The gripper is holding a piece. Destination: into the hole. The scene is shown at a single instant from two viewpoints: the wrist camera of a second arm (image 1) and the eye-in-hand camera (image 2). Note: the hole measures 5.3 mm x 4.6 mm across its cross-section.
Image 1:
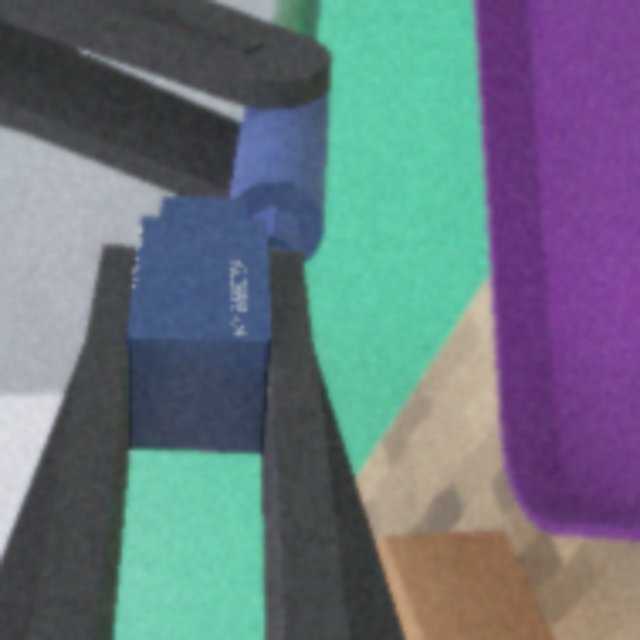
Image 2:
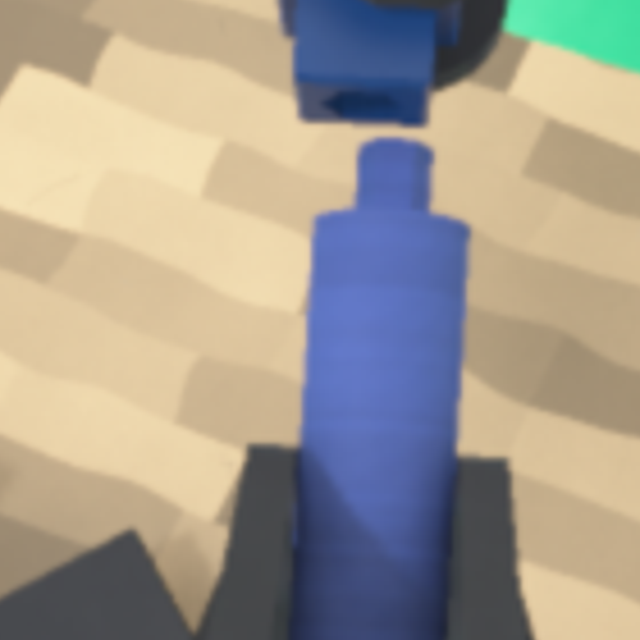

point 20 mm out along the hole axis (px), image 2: [343, 426]
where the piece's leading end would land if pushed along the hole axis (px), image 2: [396, 142]
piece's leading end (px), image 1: [271, 256]
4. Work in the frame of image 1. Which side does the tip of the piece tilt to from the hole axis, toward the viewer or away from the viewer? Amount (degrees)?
0°
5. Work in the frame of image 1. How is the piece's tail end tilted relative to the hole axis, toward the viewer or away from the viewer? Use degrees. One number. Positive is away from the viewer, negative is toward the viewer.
0
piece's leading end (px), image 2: [396, 146]
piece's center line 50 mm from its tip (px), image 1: [294, 39]
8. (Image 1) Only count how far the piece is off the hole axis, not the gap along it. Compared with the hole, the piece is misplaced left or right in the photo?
Right
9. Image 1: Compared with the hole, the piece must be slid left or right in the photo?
Left
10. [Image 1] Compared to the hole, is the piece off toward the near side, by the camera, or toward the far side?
Toward the far side, 2.4 mm.
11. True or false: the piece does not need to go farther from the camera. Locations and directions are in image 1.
True
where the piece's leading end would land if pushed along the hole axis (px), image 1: [272, 258]
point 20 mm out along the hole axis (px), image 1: [206, 135]
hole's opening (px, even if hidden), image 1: [202, 236]
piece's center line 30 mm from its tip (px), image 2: [368, 610]
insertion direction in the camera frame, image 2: [0.06, -0.99, 0.12]
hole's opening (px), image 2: [362, 105]
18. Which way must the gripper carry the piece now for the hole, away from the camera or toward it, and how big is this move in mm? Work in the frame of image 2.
Toward the camera, 6.3 mm.
